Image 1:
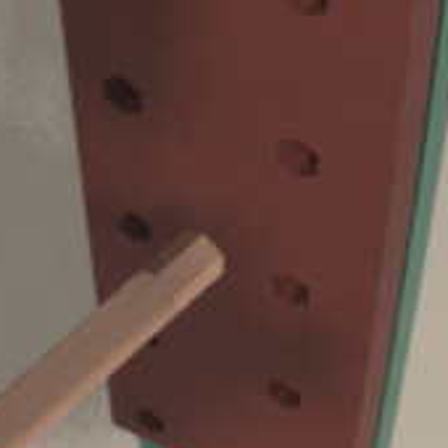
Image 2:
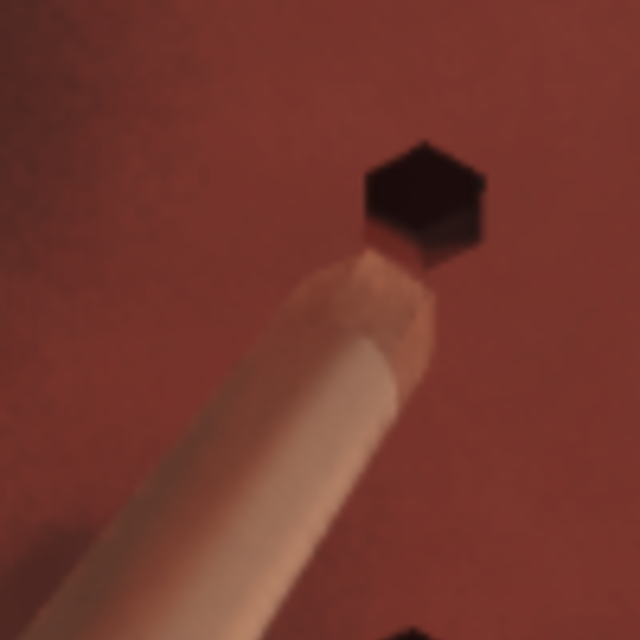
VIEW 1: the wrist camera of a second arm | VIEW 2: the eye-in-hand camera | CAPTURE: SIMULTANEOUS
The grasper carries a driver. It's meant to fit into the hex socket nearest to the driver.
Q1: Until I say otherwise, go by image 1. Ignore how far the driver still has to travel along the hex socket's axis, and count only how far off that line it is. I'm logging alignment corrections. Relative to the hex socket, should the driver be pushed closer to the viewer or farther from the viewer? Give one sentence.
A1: It should be pushed closer to the viewer.
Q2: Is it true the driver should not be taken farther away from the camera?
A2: Yes
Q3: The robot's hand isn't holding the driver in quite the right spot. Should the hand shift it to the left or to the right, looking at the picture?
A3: It should shift it to the right.
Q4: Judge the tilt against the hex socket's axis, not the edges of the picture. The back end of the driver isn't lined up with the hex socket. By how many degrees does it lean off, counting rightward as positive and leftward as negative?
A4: -11.7°
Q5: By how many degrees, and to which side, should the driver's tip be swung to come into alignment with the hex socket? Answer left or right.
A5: 11.7 degrees, left
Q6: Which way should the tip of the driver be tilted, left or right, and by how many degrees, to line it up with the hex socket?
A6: Left, 11.7 degrees
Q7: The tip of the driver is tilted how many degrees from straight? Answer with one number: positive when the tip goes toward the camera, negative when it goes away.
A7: +10.0°
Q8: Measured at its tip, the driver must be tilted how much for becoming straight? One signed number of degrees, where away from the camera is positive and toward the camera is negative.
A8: +10.0°
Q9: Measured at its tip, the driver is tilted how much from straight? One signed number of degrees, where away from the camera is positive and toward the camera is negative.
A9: -10.0°
